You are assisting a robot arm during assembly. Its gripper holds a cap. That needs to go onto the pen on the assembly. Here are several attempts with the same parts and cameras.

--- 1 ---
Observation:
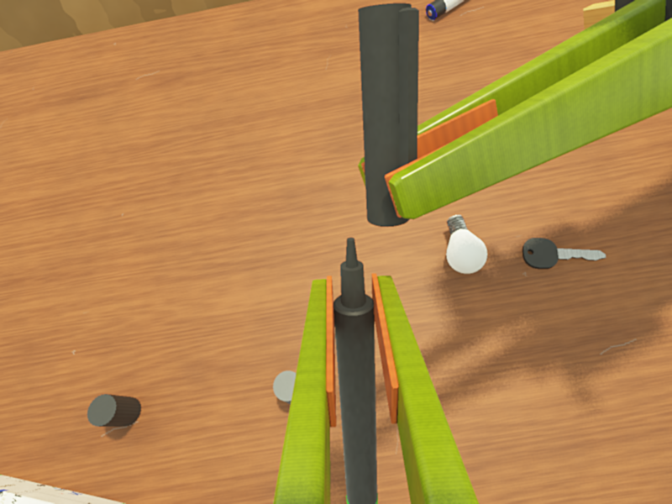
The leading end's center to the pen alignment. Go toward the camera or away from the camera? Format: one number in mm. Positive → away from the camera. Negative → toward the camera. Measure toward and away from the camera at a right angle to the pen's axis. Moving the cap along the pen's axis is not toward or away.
-5.5
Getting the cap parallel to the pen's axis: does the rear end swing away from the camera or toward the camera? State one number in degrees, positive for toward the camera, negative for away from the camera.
+1
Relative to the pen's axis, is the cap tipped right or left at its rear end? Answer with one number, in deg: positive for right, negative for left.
-1
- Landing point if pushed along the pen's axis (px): (388, 229)
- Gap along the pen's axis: 2.8 mm

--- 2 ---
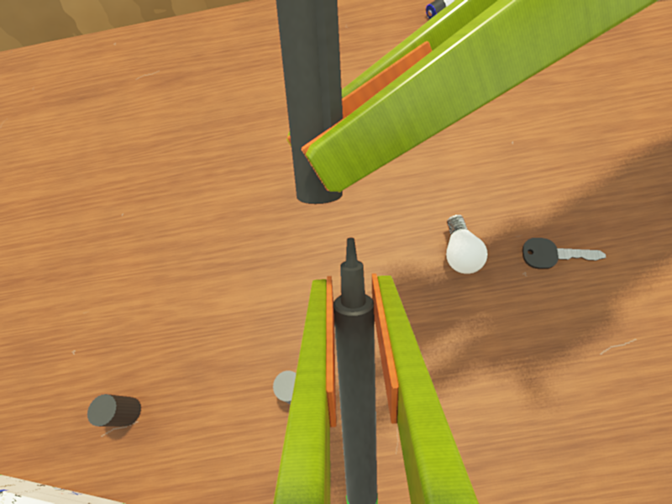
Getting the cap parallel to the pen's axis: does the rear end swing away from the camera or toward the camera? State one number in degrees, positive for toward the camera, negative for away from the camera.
0
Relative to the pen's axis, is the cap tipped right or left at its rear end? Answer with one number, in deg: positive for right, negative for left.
0
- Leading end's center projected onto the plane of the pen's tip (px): (323, 240)
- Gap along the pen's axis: 11.4 mm

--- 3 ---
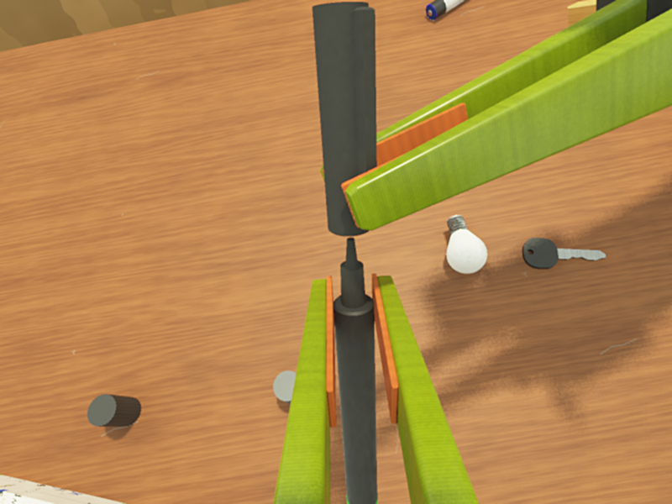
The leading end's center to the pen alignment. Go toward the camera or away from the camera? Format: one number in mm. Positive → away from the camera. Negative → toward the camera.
0.0
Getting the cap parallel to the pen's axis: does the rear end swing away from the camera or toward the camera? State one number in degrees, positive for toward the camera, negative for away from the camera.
0
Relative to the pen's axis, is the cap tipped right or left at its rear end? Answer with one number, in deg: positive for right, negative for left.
0
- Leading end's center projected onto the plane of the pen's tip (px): (350, 239)
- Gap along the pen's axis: 3.0 mm

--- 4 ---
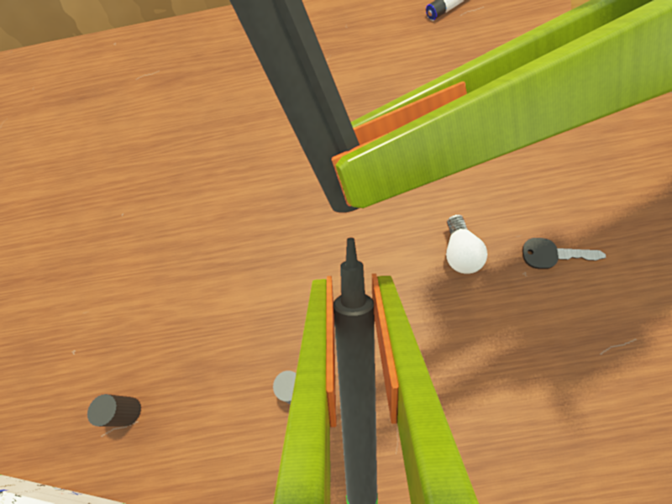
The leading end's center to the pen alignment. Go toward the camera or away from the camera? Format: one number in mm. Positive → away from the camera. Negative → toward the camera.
+1.6
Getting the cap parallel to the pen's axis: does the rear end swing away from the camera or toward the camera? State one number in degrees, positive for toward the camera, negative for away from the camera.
-10
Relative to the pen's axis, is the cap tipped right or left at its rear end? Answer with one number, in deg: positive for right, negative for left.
-19
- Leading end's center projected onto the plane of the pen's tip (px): (355, 241)
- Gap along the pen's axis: 10.8 mm

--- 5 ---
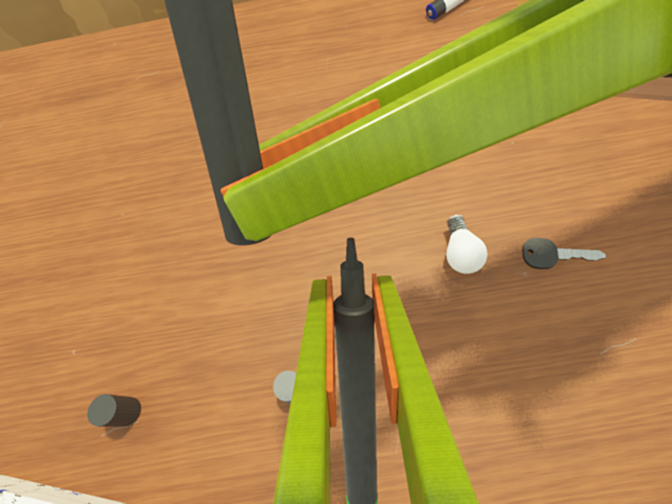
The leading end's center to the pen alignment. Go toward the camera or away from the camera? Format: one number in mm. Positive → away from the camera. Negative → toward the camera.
+5.5
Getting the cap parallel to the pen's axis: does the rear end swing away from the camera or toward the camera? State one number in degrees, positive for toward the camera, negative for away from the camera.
-3
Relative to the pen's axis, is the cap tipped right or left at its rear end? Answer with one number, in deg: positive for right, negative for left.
-2
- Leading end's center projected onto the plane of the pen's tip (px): (254, 258)
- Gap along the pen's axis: 6.1 mm

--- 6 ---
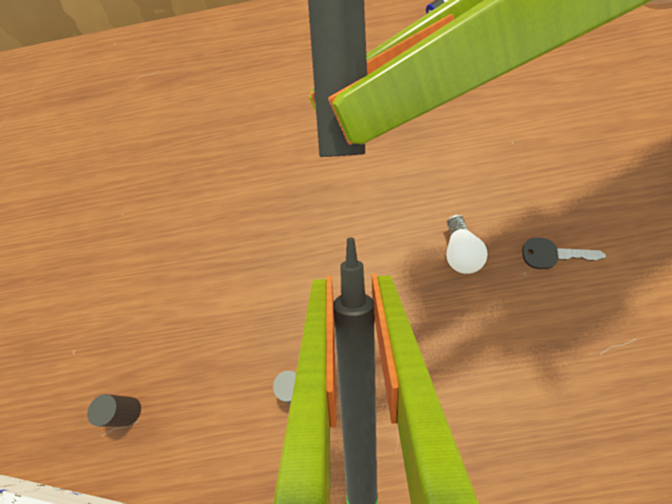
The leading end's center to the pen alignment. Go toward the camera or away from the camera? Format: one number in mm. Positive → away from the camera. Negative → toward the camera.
-3.8
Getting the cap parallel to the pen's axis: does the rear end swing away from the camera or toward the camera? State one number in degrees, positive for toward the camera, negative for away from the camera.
+12
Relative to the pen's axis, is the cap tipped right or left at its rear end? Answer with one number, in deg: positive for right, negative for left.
-1
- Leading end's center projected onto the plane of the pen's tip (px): (346, 233)
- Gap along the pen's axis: 19.9 mm

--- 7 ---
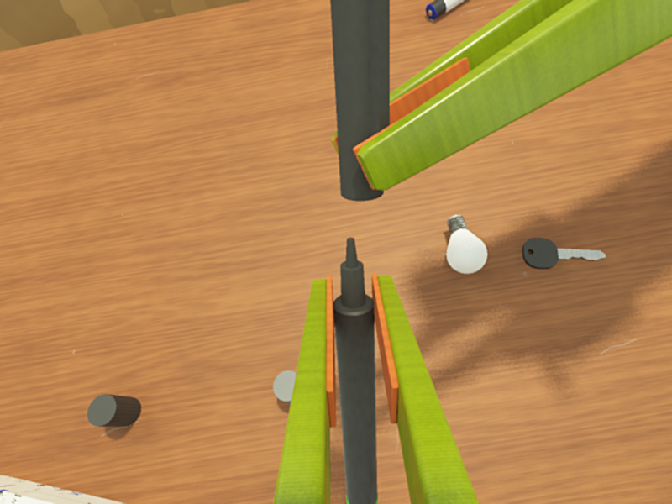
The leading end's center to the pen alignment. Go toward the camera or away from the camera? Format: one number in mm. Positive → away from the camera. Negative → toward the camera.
-7.1
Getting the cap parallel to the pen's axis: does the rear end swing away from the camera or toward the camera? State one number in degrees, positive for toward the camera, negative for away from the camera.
0
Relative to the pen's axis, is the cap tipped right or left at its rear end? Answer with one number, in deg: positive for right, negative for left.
0
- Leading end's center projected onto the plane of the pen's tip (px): (363, 227)
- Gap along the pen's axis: 9.1 mm

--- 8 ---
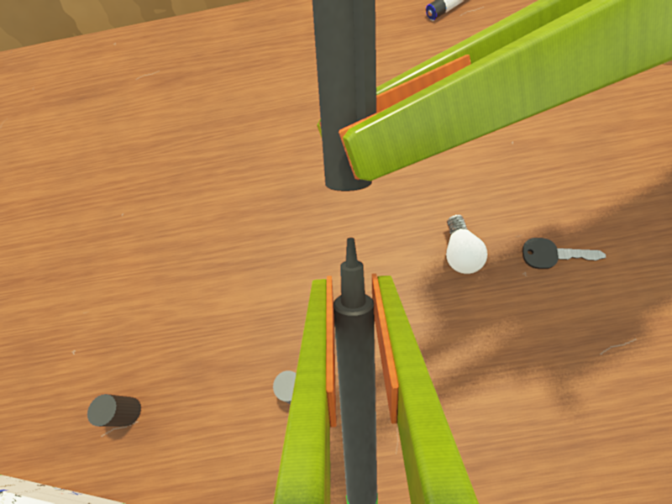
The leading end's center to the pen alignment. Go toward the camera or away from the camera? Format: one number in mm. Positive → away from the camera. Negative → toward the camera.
0.0
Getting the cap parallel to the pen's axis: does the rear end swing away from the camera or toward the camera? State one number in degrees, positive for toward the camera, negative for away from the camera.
0
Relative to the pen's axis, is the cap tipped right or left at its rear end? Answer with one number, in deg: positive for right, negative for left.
0
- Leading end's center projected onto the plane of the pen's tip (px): (351, 238)
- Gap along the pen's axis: 14.0 mm
